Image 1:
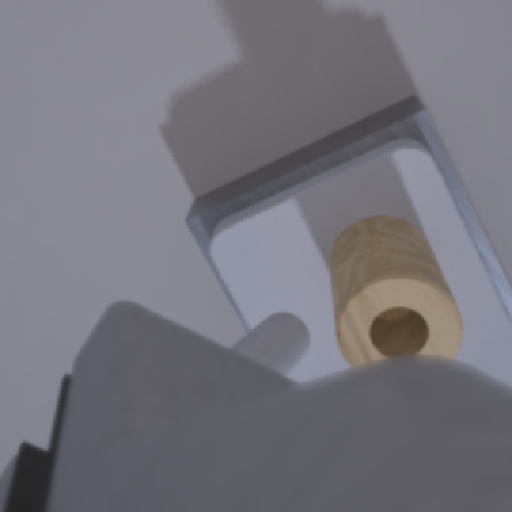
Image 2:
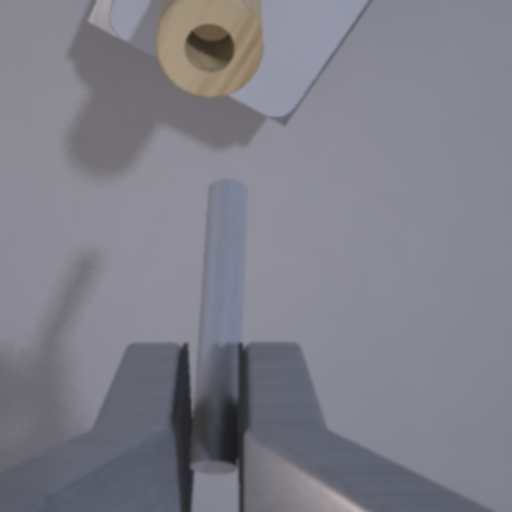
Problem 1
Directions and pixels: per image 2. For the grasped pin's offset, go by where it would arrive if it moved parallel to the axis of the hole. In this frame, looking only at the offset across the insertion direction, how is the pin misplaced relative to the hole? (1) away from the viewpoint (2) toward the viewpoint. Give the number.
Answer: 1
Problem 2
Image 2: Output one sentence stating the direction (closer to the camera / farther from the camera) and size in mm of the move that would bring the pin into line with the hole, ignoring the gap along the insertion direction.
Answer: Move it 16.0 mm closer to the camera.
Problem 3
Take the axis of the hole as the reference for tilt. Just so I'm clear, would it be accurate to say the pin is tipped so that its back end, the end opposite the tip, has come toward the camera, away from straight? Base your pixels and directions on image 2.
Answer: No
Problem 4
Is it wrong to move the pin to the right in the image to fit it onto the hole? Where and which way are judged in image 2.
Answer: Yes
